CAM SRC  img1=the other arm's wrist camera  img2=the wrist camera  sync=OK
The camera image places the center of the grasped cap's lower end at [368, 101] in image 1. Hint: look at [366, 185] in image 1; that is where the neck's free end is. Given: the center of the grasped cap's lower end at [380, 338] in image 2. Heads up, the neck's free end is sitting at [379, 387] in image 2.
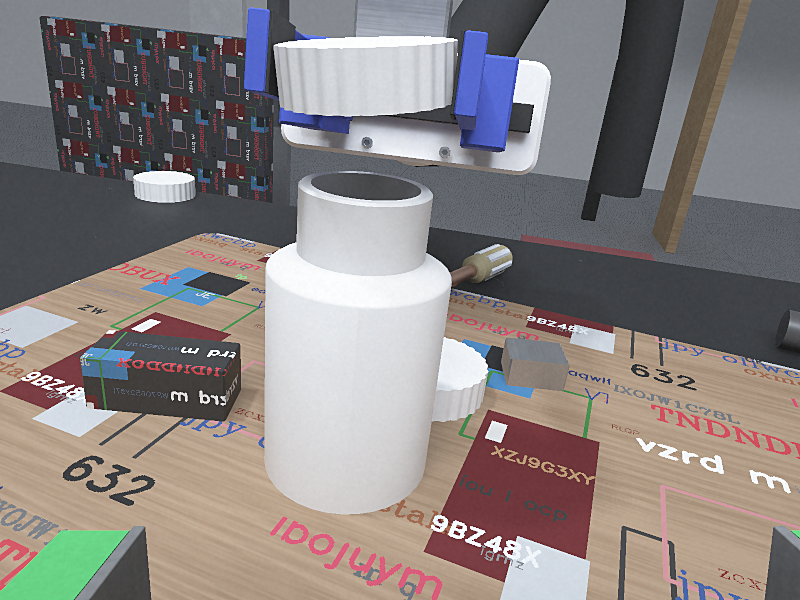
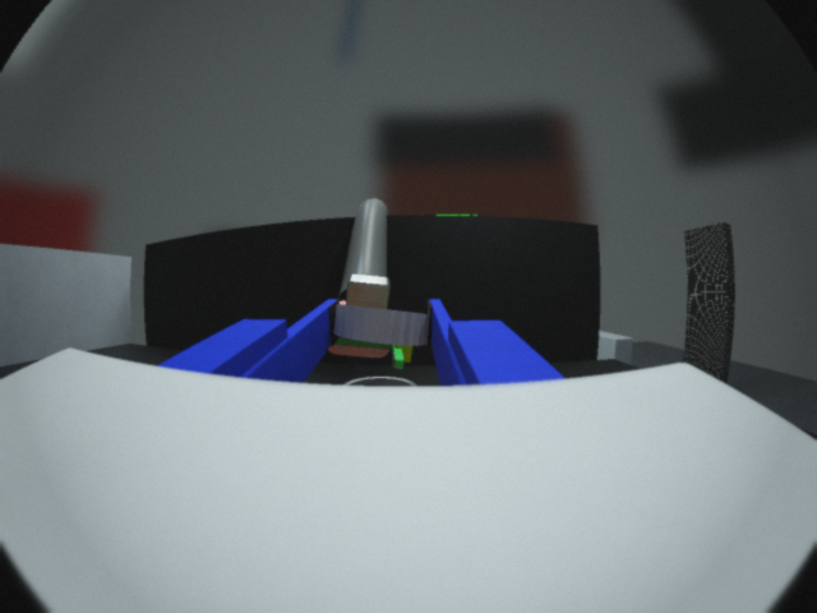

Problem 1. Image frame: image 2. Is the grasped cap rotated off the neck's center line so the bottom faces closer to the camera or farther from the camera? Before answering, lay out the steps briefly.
If it were straight, the grasped cap would be seen about 82° from end-on
It's seen about 85° from end-on
Its rear end leans 85 - 82 = 3° farther from the camera, so its bottom points closer to the camera
Answer: closer
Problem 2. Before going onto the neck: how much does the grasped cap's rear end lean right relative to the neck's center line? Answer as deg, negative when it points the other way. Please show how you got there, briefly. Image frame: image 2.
Bottom at [380, 338]
10 mm back along its center line: [382, 317]
If it were straight, that would be at [380, 317]
The difference has a component of 2.5 px right
At about 2.1 px/mm, that's 2.5 / 2.1 = 1.2 mm
Its rear end leans asin(1.2 / 10) = 7° that way, so its bottom points left
Answer: 7
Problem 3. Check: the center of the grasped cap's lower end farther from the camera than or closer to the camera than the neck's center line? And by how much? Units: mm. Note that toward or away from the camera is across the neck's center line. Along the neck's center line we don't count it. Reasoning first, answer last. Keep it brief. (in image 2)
Image 2: bottom at [380, 338], neck at [379, 387]
Image 1: bottom at [368, 101], neck at [366, 185]
Let g be the gap along the axis, d the offset away from image 2's camera, and s the offset to the right in image 2
s ≈ 0.7 mm
In image 2 it looks 23.2 mm out along the axis: 0.95 g + 0.31 d = 23.2
In image 1 it looks 21.2 mm out along the axis: 0.97 g - 0.23 d + 0.02 s = 21.2
Solving: g = 22.9 mm, d = 4.6 mm
Answer: farther, 4.6 mm
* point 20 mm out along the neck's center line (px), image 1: [372, 111]
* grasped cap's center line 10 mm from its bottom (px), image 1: [366, 58]
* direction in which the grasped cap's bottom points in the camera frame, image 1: [0.02, 0.89, 0.45]
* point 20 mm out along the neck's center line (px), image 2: [378, 345]
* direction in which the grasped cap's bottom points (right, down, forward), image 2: [-0.11, 0.99, -0.03]
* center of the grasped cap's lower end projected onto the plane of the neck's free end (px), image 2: [381, 384]
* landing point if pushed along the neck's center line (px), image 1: [362, 189]
